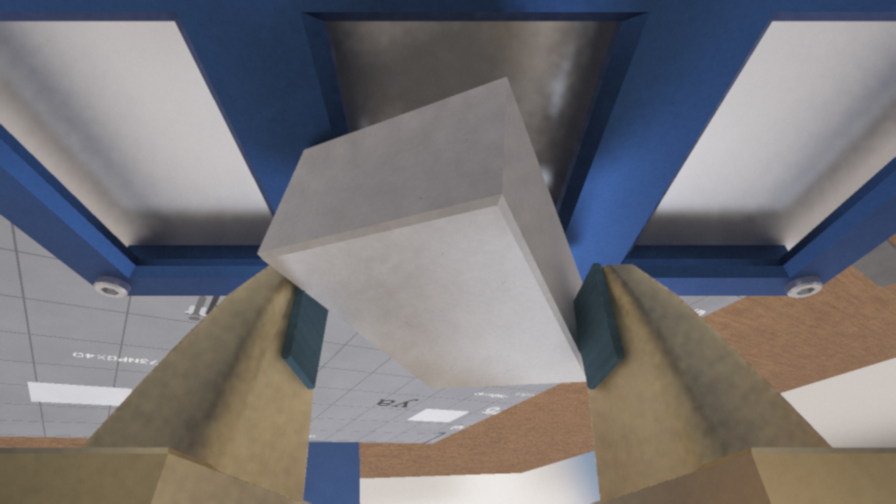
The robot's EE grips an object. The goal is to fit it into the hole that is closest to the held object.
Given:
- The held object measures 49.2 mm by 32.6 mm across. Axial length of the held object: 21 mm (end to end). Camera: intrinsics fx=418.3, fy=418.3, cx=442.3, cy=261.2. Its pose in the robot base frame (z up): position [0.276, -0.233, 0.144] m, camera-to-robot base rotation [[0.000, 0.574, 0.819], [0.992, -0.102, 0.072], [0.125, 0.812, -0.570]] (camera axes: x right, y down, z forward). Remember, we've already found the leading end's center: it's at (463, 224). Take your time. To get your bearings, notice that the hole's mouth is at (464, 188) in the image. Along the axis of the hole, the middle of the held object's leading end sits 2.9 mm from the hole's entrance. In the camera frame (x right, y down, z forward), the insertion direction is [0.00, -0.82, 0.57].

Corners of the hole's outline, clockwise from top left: (321, 29), (626, 29), (541, 273), (377, 273)
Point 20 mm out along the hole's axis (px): (468, 286)
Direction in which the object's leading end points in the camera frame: [0.11, -0.81, 0.57]
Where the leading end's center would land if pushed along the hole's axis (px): (463, 212)
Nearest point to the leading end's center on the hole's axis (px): (465, 200)
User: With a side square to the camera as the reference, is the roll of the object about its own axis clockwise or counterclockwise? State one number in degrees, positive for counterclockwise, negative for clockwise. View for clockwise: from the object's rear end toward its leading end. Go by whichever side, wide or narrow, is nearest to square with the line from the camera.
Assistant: 27
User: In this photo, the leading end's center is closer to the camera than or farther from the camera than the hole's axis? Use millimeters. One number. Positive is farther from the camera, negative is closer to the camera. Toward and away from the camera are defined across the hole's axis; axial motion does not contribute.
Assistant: 6.2
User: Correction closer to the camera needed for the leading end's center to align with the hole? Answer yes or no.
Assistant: Yes
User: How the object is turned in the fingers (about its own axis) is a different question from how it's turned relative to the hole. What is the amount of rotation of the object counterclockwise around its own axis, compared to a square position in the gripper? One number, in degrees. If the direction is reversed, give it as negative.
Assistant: 26
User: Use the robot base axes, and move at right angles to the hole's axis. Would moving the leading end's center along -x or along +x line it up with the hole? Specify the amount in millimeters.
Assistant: -x, 6.2 mm
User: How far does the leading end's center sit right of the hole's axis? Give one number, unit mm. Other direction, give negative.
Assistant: -0.4
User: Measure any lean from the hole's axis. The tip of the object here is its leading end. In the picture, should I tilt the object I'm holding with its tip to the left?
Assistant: Yes
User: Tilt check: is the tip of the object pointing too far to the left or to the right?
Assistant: right
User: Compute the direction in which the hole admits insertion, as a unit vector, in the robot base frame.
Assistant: [0.00, 0.12, -0.99]
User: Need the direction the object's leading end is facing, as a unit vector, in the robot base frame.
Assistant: [0.00, 0.23, -0.97]
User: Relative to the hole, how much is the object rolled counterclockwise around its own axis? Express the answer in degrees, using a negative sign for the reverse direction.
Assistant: 26
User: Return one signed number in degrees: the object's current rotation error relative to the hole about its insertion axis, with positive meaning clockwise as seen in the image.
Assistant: -26
